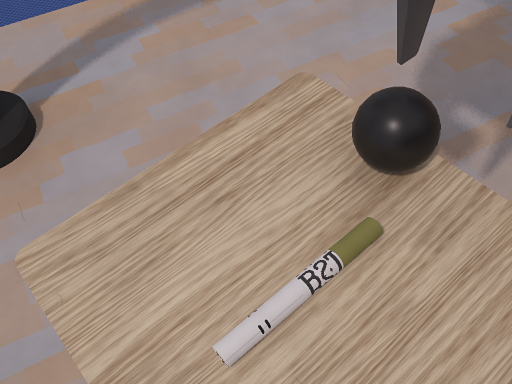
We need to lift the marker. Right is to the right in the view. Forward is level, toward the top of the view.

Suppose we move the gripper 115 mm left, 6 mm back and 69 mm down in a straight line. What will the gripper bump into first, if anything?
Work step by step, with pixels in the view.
Path of the gripper's tip: (457, 88) to (234, 191)
Height above the table: 139 mm to 70 mm
Nothing is in the way.
Answer: Nothing
